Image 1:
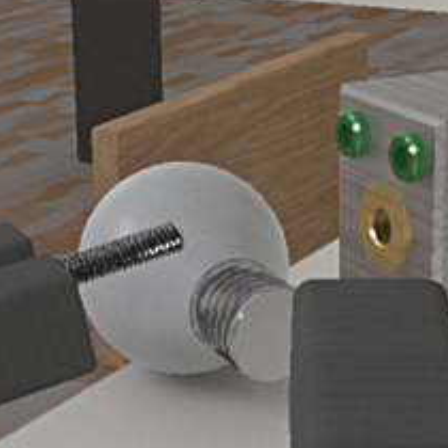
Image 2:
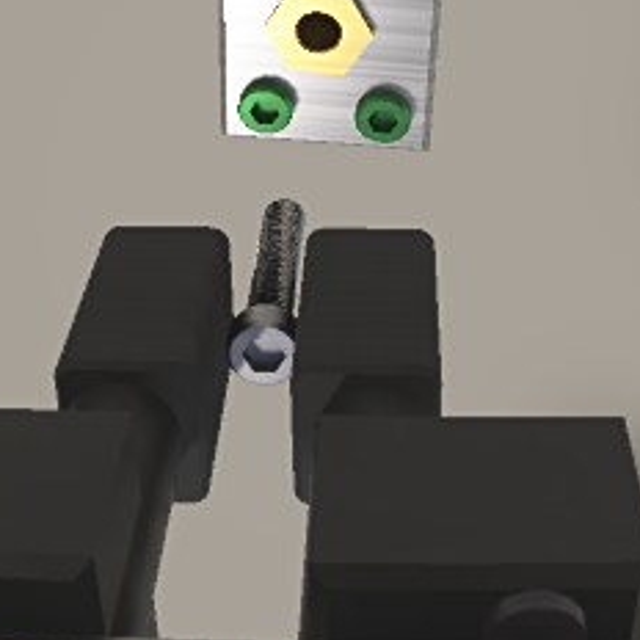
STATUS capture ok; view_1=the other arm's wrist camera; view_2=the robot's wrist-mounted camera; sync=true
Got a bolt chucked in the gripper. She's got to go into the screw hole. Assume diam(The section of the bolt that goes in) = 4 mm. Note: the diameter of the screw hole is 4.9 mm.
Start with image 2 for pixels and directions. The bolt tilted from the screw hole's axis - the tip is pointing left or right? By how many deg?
1 deg left

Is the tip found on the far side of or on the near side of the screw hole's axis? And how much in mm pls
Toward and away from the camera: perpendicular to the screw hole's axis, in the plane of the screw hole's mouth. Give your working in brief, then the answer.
Image 2: tip at (284, 216), screw hole at (318, 32)
Image 1: tip at (178, 235), screw hole at (380, 227)
Let g be the gap along the axis, d the offset away from image 2's camera, and s the offset to the right in image 2
s ≈ 0.5 mm
In image 2 it looks 17.4 mm out along the axis: 0.51 g + 0.86 d = 17.4
In image 1 it looks 24.0 mm out along the axis: 0.86 g - 0.24 d + 0.44 s = 24.0
Solving: g = 28.6 mm, d = 3.3 mm
Answer: 3.3 mm to the far side

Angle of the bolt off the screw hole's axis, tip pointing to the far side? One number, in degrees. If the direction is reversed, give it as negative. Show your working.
If it were straight, the bolt would be seen about 39° from end-on
It's seen about 28° from end-on
Its back end leans 39 - 28 = 11° to the near side, so its tip points to the far side
Answer: 11
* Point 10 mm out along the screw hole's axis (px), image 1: (312, 238)
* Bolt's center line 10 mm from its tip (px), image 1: (101, 260)
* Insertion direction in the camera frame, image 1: [0.90, -0.15, 0.41]
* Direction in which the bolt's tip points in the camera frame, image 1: [0.90, -0.31, 0.30]
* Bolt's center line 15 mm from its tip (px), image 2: (272, 297)
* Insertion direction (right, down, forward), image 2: [0.07, -0.61, 0.79]
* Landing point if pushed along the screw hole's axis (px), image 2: (317, 58)
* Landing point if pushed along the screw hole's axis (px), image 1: (380, 202)

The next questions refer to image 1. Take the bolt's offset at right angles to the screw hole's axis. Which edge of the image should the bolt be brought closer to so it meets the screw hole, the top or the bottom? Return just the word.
bottom
